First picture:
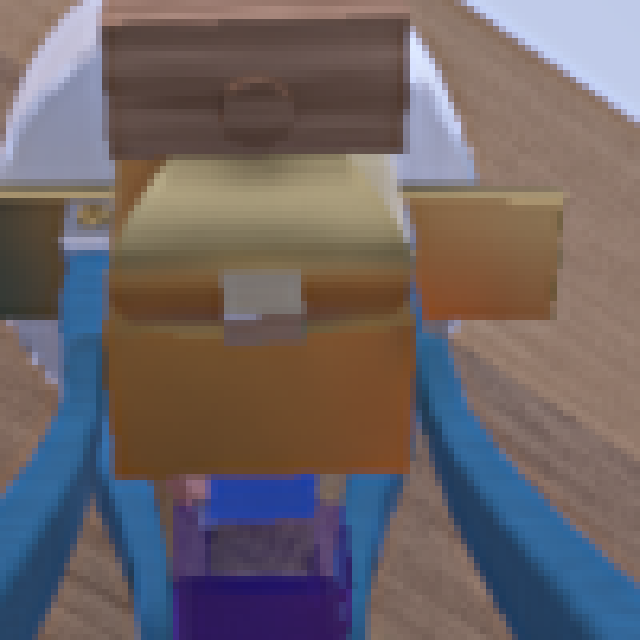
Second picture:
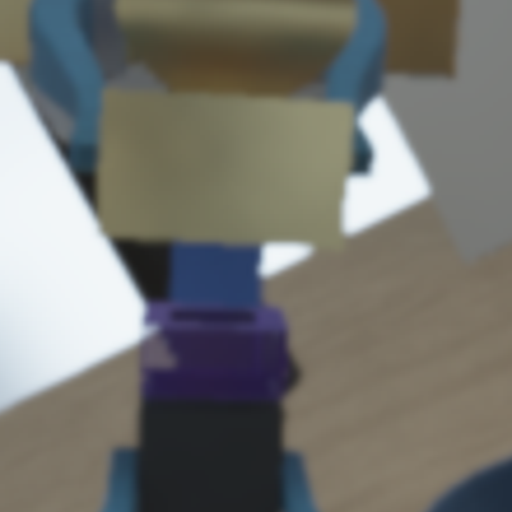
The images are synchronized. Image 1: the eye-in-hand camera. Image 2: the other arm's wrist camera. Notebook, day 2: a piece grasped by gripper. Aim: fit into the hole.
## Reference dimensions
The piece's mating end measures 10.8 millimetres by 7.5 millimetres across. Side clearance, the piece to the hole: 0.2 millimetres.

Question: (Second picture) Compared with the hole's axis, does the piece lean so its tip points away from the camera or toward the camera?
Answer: Toward
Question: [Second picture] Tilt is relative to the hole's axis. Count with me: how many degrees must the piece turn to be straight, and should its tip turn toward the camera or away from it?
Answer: 3 degrees, away from the camera.
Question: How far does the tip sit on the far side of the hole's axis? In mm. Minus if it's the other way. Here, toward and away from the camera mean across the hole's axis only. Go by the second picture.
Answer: -4.6
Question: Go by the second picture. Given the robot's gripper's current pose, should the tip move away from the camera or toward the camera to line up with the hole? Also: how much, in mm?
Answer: Away, 4.6 mm
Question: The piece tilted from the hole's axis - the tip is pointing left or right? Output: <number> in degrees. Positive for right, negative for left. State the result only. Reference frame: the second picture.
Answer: -2
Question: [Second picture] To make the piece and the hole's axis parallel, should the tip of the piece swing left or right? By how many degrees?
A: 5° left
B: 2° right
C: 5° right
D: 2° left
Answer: B
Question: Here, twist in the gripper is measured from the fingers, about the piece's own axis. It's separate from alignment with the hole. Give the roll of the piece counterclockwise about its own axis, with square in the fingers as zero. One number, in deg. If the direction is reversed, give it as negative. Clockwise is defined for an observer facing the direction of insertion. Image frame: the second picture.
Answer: 0
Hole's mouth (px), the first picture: (261, 546)
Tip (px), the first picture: (260, 497)
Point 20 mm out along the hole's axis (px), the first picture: (265, 382)
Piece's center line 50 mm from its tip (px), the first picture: (253, 55)
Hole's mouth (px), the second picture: (213, 316)
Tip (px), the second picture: (214, 301)
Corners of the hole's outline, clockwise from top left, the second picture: (168, 308), (255, 310), (259, 323), (168, 321)
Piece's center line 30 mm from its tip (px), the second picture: (229, 53)
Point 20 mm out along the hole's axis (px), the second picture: (217, 156)
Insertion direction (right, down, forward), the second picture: [-0.02, 0.95, 0.32]
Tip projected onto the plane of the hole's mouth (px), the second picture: (214, 323)
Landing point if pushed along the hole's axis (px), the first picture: (260, 519)
